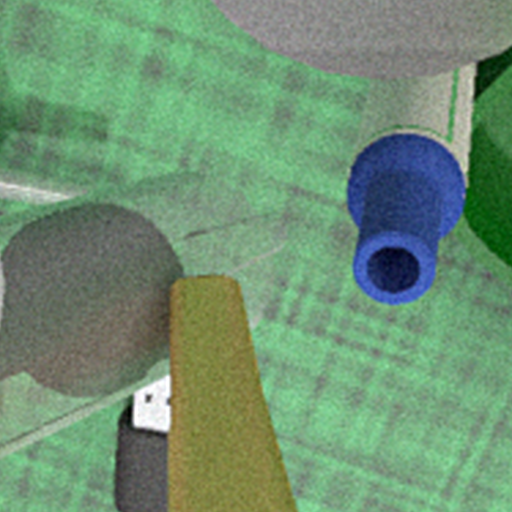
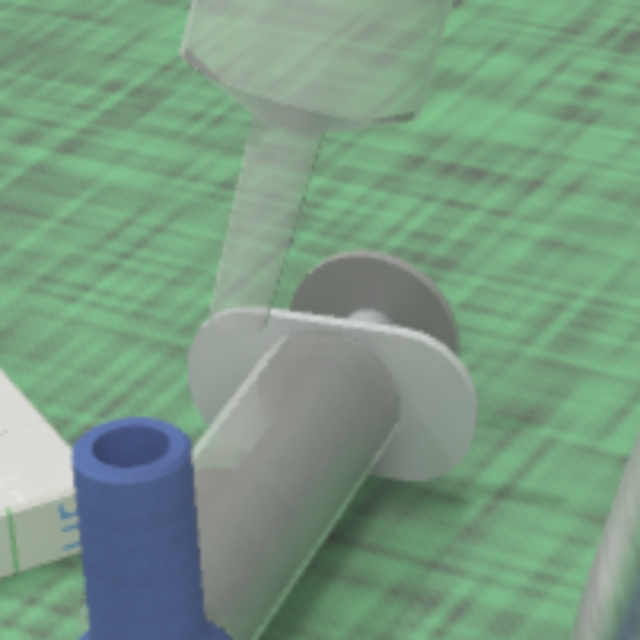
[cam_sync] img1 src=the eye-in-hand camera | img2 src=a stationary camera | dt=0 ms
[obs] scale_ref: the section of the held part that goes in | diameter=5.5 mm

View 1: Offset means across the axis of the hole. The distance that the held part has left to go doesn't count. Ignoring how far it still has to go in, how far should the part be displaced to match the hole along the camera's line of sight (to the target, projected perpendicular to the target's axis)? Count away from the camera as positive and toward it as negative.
+2.4 mm

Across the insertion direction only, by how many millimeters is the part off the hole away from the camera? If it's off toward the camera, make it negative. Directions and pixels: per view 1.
-2.4 mm

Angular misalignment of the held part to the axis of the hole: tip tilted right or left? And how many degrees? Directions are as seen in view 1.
Right, 19°

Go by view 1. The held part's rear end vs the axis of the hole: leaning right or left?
Left

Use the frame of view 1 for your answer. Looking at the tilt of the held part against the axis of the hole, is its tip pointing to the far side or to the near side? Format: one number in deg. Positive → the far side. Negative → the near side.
+11

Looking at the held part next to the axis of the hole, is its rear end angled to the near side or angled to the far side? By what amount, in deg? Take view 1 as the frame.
Near side, 11°
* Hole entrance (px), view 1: (393, 269)
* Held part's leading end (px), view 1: (268, 233)
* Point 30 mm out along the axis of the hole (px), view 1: (371, 410)
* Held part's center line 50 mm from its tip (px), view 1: (17, 326)
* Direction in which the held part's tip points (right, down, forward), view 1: [0.50, -0.16, 0.85]
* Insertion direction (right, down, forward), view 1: [0.22, -0.42, 0.88]
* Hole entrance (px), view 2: (130, 446)
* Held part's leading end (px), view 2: (236, 324)
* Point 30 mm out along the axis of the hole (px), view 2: (96, 66)
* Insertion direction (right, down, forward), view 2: [0.08, 0.79, 0.61]
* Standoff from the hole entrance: 3.1 mm
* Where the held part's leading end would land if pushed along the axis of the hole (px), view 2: (238, 359)
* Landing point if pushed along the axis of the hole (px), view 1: (271, 221)

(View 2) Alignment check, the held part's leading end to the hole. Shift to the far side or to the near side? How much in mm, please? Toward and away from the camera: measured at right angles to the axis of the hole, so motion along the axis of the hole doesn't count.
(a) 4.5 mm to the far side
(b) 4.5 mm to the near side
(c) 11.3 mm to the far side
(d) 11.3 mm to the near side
d
